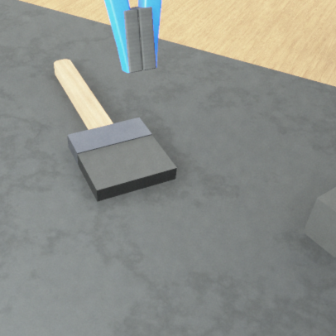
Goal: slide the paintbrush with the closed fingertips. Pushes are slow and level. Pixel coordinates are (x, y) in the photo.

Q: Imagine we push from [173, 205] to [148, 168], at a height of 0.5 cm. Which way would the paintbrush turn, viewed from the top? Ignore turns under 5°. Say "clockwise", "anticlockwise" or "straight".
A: straight
